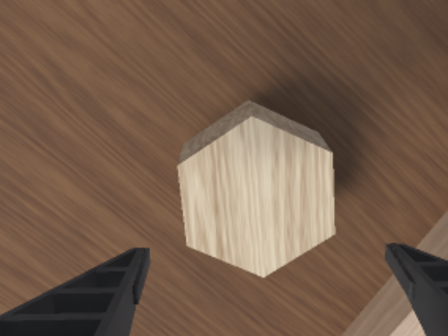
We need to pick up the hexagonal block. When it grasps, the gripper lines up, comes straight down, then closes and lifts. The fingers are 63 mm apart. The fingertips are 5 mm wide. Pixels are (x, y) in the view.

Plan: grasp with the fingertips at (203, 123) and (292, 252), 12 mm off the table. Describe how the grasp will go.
It's held firmly, and lifts cleanly.
